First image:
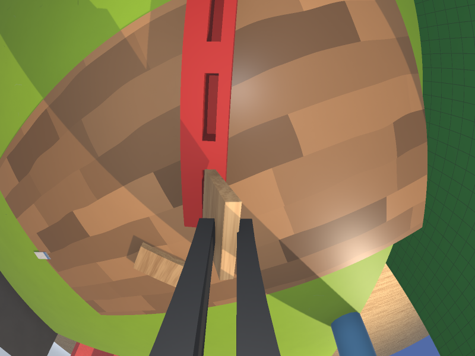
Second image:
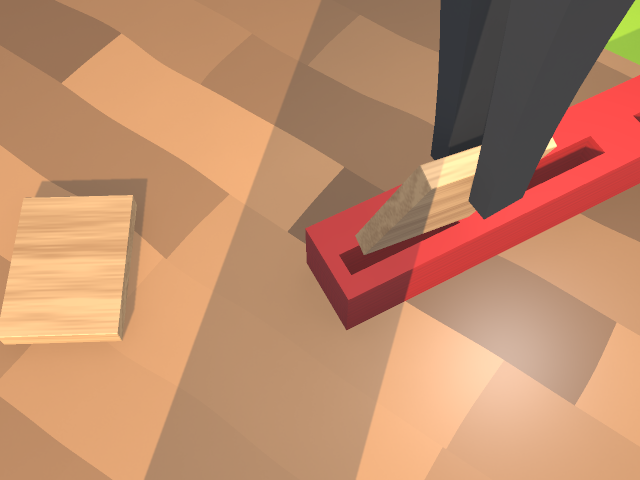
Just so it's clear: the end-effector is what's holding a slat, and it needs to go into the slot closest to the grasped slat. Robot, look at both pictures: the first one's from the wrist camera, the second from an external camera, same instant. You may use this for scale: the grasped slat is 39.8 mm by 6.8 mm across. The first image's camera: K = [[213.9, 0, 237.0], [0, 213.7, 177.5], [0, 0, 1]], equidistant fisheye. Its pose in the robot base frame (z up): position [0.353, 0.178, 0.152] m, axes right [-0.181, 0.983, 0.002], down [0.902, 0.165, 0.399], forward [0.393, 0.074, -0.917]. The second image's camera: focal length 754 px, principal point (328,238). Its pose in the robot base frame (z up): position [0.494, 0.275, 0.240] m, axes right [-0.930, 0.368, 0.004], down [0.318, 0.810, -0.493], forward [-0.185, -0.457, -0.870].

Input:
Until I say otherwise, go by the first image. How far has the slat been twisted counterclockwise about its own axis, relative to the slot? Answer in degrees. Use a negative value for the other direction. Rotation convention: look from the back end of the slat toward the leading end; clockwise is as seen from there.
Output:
-3

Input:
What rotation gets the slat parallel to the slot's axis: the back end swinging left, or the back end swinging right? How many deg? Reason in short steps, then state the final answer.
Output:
Leading end at (208,199)
50 mm back along its center line: (227,239)
If it were straight, that would be at (195,252)
The difference has a component of 27.0 px right
At about 2.25 px/mm, that's 27.0 / 2.25 = 12.0 mm
Its back end leans asin(12.0 / 50) = 14° that way, so its leading end points left
Answer: Left, 14 degrees

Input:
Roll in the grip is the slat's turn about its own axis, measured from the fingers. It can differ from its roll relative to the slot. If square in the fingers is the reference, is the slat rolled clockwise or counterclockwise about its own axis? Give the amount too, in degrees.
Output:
Clockwise, 5 degrees

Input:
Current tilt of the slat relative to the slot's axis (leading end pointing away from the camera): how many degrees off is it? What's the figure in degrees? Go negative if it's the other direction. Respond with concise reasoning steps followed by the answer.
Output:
Leading end at (208,199)
50 mm back along its center line: (227,239)
If it were straight, that would be at (195,252)
The difference has a component of 15.9 px towards the camera
At about 1.64 px/mm, that's 15.9 / 1.64 = 9.7 mm
Its back end leans asin(9.7 / 50) = 11° that way, so its leading end points away from the camera
Answer: +11

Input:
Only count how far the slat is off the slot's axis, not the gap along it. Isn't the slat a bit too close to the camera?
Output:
Yes

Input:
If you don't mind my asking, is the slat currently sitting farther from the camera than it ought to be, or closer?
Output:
closer
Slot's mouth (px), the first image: (207,198)
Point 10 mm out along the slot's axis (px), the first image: (206,205)
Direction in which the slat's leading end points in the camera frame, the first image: [-0.29, -0.27, 0.92]
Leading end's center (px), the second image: (413,226)
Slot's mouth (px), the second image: (400,238)
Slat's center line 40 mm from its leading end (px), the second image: (466,177)
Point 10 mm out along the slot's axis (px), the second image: (403,223)
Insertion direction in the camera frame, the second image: [0.00, 0.49, 0.87]
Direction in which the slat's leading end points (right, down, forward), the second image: [-0.26, 0.31, 0.91]
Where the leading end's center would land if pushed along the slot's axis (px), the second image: (411,236)
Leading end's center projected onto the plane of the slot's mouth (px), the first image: (209,194)
